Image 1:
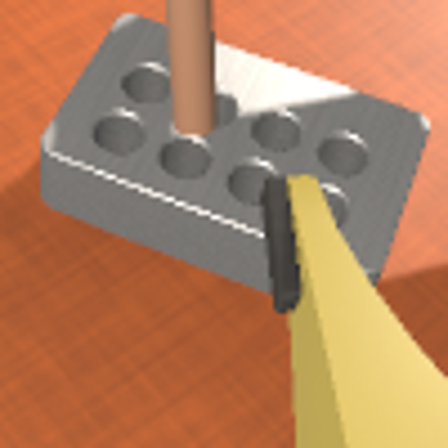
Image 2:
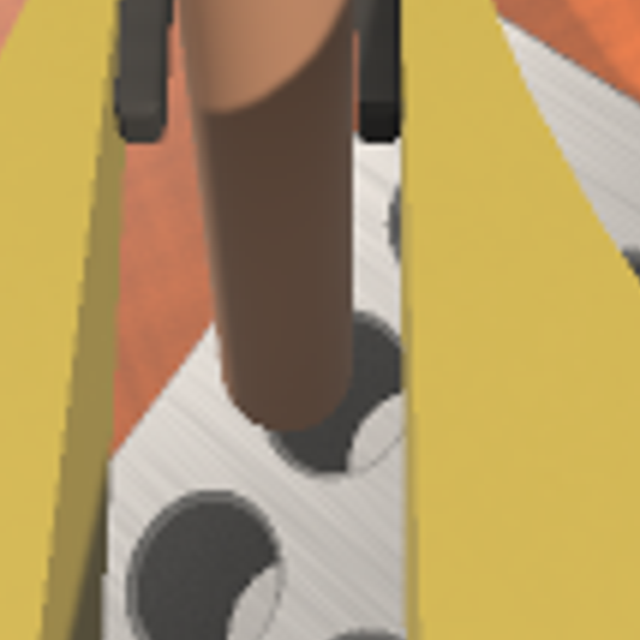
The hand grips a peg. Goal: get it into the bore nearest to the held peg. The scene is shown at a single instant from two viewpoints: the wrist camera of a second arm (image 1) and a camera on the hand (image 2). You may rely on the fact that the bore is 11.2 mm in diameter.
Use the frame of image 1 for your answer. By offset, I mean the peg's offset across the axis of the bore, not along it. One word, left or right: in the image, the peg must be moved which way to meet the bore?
left
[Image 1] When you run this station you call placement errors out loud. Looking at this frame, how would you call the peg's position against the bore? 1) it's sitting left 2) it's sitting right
2
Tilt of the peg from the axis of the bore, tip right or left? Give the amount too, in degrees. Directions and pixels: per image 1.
10 degrees right
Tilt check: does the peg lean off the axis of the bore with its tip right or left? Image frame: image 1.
right
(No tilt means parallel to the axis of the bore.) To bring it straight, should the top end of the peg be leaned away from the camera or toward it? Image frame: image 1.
Lean it 17 degrees toward the camera.
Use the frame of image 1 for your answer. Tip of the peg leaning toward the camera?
Yes
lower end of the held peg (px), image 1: [195, 124]
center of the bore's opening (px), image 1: [185, 156]
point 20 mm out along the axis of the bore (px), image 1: [194, 97]
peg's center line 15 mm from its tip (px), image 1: [192, 63]
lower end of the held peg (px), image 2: [286, 364]
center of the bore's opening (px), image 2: [337, 392]
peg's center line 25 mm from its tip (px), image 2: [278, 221]
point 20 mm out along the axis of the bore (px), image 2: [241, 306]
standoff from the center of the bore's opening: 11 mm
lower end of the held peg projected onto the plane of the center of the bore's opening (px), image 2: [337, 408]
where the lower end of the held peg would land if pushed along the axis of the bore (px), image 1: [190, 155]
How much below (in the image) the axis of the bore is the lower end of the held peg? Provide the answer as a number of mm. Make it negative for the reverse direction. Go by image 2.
1
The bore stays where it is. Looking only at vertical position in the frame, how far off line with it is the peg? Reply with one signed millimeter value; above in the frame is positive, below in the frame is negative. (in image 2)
-1 mm
